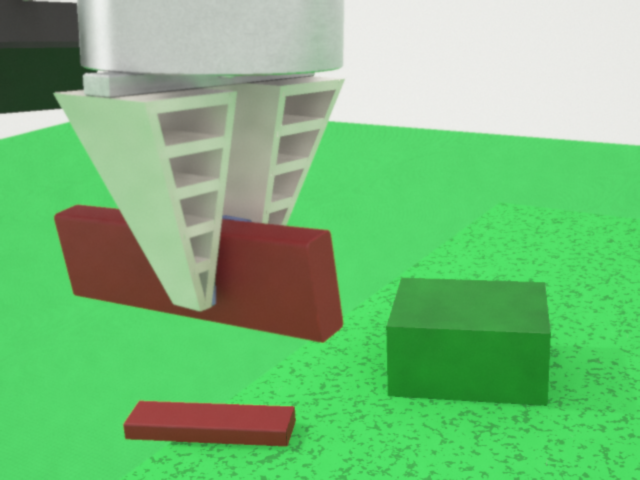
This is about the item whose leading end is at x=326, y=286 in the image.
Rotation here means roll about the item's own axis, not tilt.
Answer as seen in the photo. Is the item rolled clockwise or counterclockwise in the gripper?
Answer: Counterclockwise
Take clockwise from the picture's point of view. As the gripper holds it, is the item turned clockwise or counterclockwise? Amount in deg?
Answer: Counterclockwise, 9 degrees
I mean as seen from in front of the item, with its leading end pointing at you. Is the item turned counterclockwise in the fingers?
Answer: Yes
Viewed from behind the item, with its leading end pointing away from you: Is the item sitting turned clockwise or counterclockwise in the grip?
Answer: Clockwise
